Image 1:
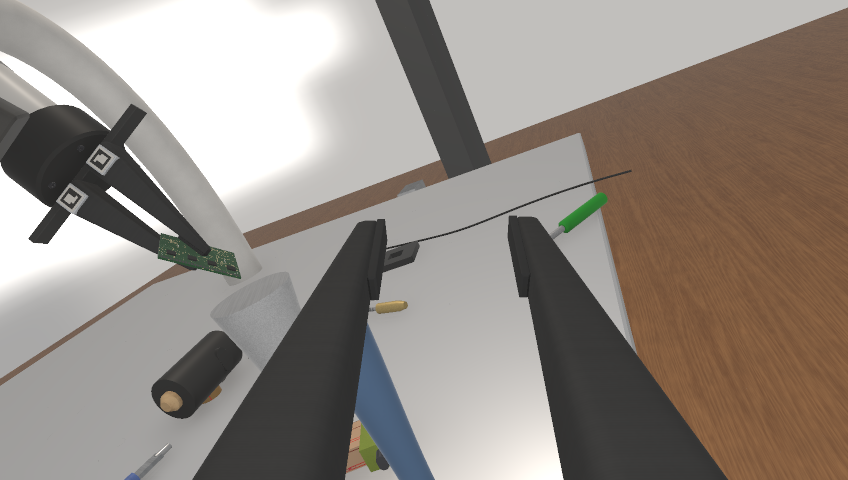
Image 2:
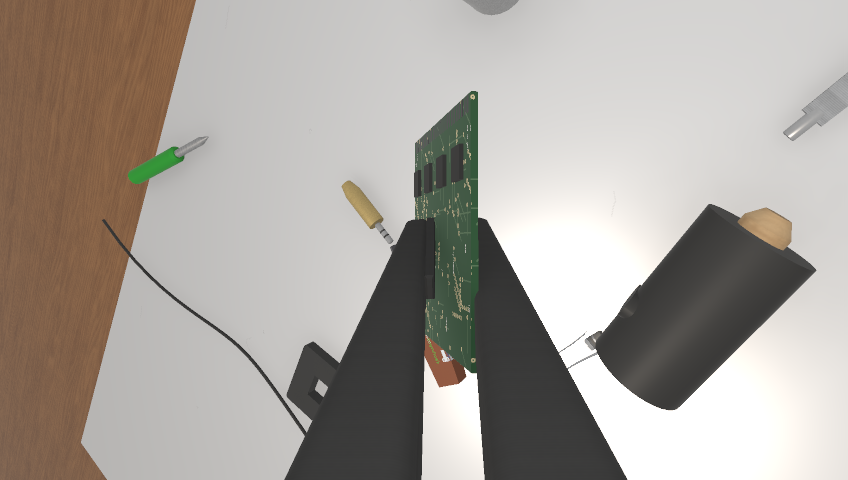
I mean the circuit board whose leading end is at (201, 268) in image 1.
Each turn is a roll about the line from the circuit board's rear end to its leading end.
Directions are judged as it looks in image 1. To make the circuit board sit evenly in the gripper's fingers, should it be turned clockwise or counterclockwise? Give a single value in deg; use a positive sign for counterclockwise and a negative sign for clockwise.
-15
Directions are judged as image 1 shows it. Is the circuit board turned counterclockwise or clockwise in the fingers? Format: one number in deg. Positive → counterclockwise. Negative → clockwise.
15
